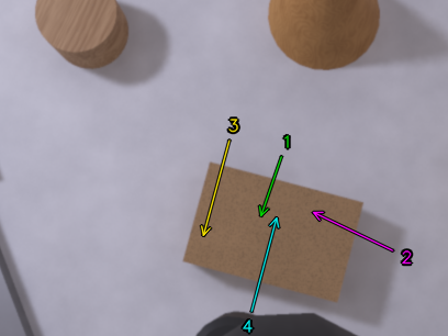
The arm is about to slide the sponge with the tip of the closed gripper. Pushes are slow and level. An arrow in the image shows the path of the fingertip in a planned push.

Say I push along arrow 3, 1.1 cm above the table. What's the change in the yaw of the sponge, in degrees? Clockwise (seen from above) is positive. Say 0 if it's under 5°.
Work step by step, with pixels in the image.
The push goes from (229, 140) to (203, 235).
In the image, it goes mostly down.
The center of mass is at (273, 233).
The push's line passes left of the center of mass.
Pushing down, left of the center of mass, turns it counterclockwise.
Answer: -38
